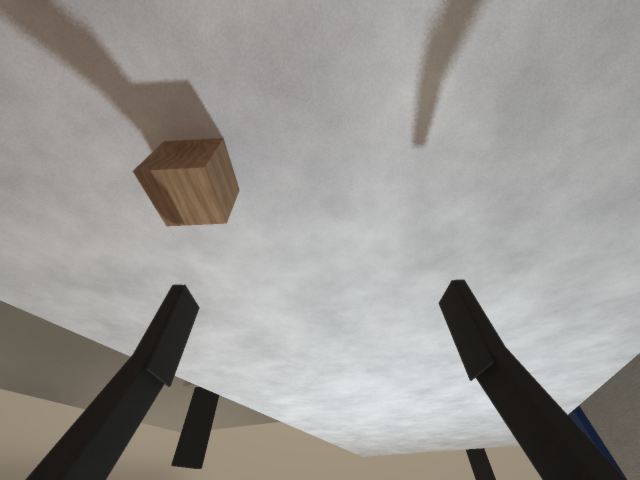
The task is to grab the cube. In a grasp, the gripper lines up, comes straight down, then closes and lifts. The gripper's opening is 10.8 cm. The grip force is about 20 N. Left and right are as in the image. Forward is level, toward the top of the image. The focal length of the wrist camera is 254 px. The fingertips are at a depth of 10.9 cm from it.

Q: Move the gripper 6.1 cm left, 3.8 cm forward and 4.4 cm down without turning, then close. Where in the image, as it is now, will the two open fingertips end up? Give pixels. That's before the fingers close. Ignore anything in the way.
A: (61, 167) and (303, 163)

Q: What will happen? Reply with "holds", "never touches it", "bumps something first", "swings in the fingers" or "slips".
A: holds

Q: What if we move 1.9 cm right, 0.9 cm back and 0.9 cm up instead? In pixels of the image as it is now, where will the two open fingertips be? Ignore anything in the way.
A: (236, 325) and (487, 320)

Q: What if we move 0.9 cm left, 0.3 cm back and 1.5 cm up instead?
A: (159, 334) and (435, 329)

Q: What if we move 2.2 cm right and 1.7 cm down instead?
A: (251, 266) and (477, 262)

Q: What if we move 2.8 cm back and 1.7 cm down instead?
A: (220, 299) and (416, 295)

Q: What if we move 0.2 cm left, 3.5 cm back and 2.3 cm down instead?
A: (222, 296) and (406, 293)

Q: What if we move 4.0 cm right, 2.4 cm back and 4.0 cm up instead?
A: (284, 420) and (566, 414)

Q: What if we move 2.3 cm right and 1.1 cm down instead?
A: (251, 275) and (484, 271)

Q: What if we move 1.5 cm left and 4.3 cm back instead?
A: (192, 341) and (391, 337)
